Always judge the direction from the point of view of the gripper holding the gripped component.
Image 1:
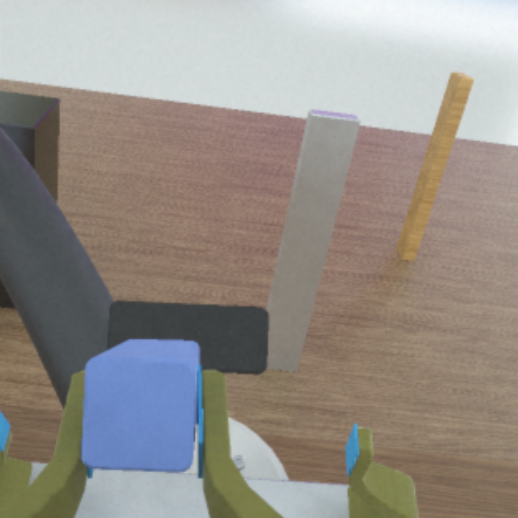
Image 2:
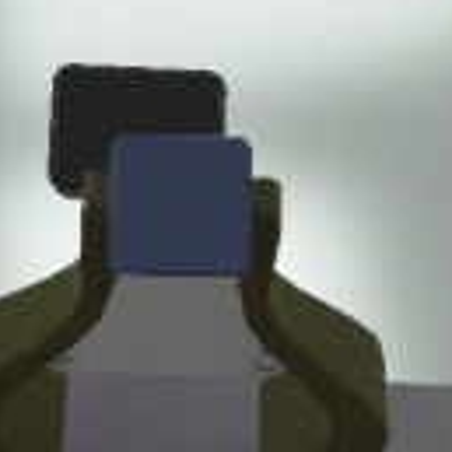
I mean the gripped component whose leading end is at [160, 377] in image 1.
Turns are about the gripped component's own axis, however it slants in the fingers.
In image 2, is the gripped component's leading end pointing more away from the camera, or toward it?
Toward
